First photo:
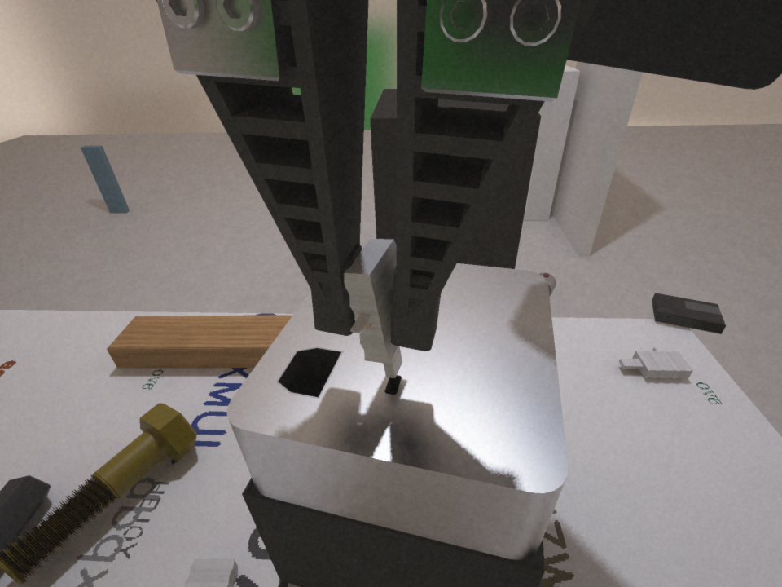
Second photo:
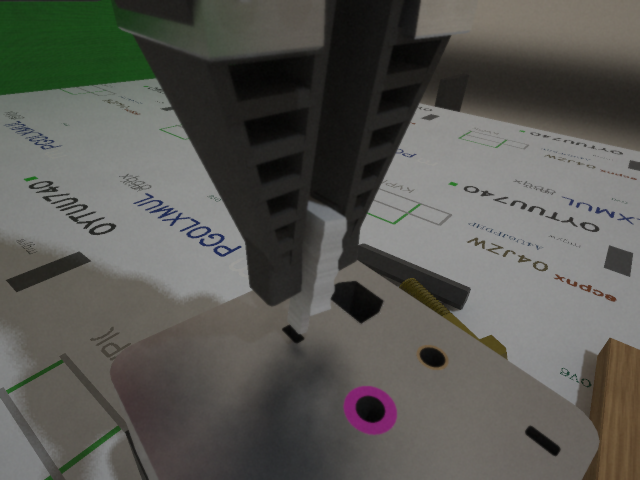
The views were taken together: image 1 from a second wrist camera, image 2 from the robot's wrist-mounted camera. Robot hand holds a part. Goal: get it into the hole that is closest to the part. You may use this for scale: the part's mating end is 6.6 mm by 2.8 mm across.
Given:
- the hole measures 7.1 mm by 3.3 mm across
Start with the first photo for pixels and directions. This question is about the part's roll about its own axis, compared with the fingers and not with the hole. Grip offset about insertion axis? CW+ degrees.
+5°
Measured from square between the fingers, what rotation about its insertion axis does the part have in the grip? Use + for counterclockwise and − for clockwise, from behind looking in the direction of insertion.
-5°
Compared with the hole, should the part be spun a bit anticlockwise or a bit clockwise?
anticlockwise
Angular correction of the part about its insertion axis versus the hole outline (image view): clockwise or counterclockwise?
counterclockwise
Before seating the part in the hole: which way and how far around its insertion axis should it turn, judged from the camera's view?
counterclockwise 5°
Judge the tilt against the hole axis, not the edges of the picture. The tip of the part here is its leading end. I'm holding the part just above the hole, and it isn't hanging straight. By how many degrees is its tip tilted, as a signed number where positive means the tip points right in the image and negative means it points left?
7°
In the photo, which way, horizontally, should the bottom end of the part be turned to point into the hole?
Left
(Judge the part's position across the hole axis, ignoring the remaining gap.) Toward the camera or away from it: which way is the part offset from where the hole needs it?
Away
